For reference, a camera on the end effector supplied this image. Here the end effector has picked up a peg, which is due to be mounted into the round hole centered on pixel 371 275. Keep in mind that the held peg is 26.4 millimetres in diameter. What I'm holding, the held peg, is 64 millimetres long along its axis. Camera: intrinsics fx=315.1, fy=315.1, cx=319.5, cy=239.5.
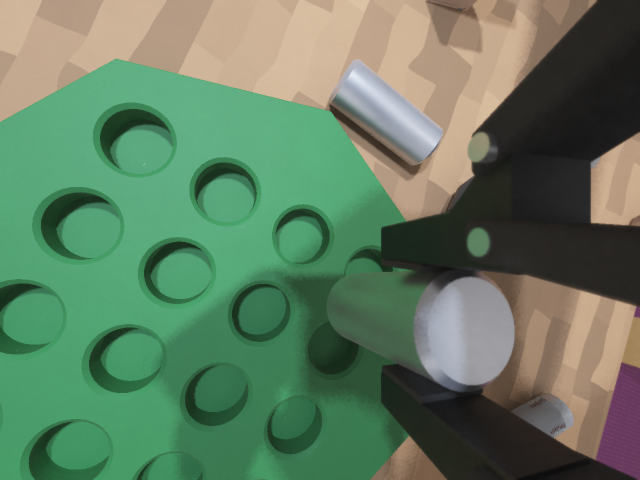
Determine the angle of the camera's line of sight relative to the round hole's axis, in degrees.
27°

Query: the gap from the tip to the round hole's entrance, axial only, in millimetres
38.5 mm

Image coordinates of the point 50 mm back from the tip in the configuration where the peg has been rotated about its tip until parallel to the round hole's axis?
(435, 345)

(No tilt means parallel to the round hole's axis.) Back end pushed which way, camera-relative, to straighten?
Away from the camera.

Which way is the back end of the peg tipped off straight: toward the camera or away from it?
The back end is tipped toward the camera.

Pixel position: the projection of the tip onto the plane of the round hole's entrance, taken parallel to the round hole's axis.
(326, 291)

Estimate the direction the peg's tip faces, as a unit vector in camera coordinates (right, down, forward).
[-0.28, 0.12, 0.95]

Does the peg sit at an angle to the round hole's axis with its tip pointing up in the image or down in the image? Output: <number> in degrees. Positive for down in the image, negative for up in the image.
+6

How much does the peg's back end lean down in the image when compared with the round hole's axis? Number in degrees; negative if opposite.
-6

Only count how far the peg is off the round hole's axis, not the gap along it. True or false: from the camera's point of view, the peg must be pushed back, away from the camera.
True

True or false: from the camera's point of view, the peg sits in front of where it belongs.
True

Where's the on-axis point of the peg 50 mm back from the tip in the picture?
(432, 321)

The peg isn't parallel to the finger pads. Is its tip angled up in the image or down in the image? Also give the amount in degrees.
down, 7°

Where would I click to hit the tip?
(356, 306)
